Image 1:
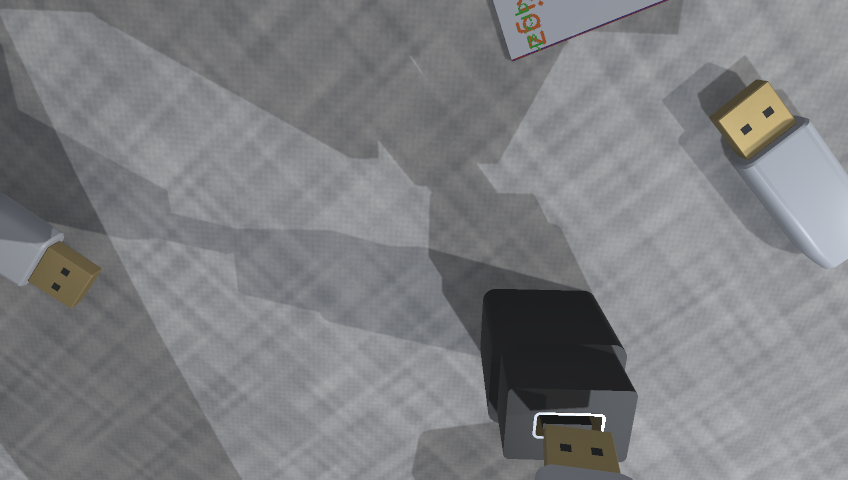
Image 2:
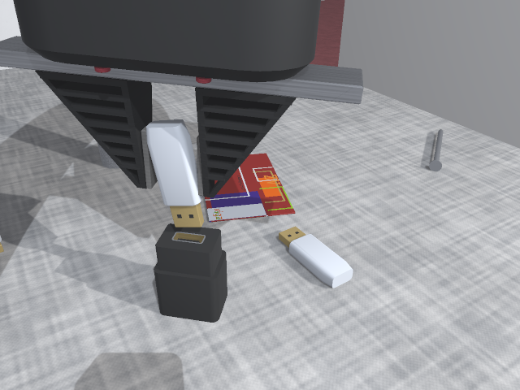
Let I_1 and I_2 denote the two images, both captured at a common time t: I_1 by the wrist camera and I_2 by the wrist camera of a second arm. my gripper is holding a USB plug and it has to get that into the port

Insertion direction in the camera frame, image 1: [0.03, -0.36, 0.93]
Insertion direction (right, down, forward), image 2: [-0.02, 0.85, 0.52]
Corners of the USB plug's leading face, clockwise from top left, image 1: [545, 423], [612, 431], [608, 450], [542, 442]
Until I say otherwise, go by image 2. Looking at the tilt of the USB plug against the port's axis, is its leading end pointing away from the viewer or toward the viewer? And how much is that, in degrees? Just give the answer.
2° toward
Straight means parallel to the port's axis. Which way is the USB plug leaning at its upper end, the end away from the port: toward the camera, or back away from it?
Back away from it
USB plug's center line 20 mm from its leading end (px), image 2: [179, 184]
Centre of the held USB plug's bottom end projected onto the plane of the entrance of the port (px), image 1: [570, 417]
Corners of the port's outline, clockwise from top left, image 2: [176, 232], [204, 235], [201, 243], [172, 239]
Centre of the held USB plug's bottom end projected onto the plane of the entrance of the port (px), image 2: [190, 234]
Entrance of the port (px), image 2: [188, 237]
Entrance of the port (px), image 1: [568, 426]
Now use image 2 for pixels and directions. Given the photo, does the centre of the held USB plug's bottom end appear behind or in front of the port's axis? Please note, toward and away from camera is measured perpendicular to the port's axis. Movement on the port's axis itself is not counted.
Behind
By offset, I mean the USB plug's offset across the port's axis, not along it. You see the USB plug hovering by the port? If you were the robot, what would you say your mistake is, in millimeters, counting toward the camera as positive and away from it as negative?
-2.0 mm
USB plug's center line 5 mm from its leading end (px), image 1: [579, 456]
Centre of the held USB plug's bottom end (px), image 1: [576, 437]
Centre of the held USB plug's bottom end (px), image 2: [189, 224]
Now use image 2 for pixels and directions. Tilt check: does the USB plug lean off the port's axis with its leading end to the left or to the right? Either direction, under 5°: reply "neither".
Right
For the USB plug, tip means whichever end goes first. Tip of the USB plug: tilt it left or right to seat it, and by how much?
Left by 8°
